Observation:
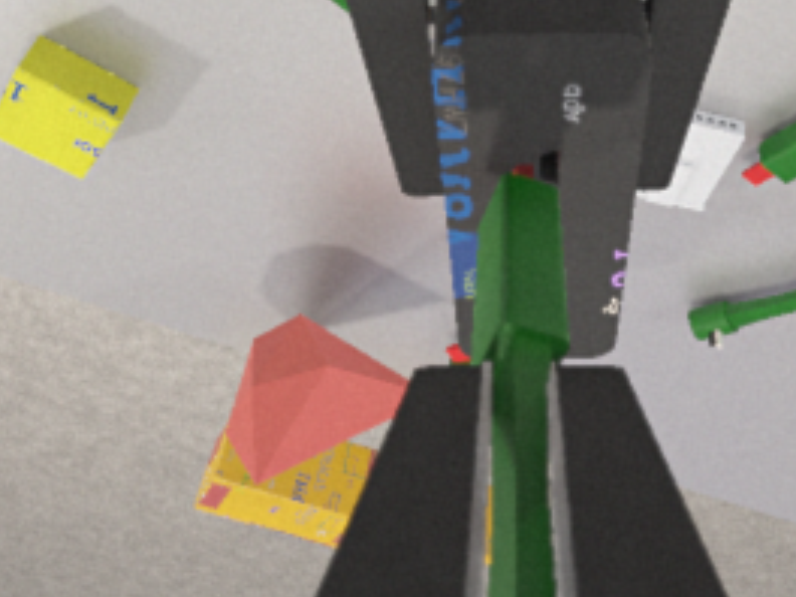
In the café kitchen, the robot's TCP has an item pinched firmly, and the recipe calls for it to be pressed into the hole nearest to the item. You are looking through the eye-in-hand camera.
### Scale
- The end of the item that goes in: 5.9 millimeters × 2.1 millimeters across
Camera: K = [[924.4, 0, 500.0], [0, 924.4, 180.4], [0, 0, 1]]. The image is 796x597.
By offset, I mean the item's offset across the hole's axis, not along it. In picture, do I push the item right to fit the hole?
Yes
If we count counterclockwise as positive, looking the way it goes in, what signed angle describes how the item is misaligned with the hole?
-22°
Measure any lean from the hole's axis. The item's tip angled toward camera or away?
away
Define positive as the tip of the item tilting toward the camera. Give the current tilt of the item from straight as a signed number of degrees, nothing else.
-13
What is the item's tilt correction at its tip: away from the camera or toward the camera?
The tip needs 13° toward the camera.
